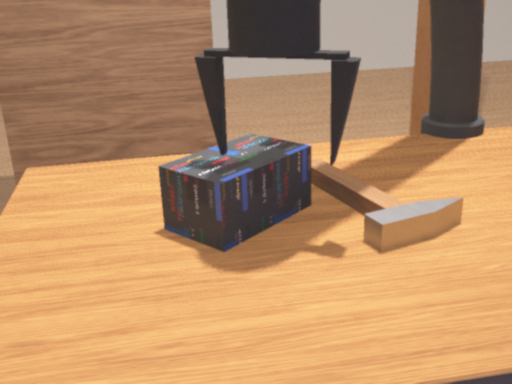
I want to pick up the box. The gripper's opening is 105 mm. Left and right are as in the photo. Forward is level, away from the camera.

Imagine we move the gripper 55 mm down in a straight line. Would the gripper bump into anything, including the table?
Yes
